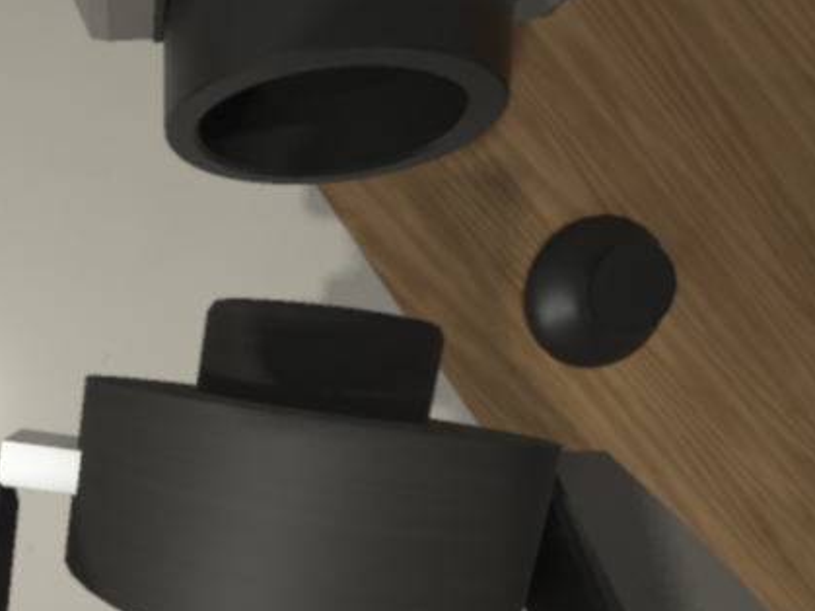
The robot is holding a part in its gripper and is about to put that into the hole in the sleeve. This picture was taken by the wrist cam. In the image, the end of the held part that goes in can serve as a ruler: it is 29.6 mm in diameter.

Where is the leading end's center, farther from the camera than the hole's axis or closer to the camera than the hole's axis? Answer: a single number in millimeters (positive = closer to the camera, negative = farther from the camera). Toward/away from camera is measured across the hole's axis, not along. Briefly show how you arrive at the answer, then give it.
Leading end at [323, 315], hole at [326, 132]
Gap along the axis ≈ 23.3 mm
Pushed straight in, it lands at [327, 124]
Its miss has a component of 7.7 px closer to the camera
Scale that way ≈ 3.19 px/mm
Offset = 7.7 / 3.19 = 2.4 mm
Answer: +2.4
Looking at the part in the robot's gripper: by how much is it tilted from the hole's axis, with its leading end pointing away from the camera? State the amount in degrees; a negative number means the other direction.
-3
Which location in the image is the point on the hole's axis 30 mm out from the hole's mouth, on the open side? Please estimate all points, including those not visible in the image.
[321, 370]
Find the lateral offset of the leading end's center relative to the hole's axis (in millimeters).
2.4 mm
